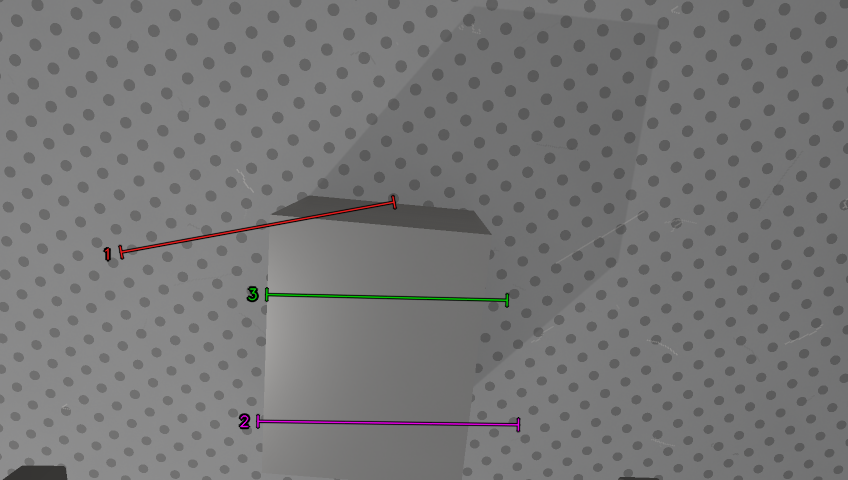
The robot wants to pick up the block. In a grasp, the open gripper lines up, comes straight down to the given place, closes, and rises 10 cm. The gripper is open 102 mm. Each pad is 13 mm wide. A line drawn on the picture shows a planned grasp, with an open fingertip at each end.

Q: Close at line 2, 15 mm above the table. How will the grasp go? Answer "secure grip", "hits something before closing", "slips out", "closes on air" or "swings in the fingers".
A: secure grip
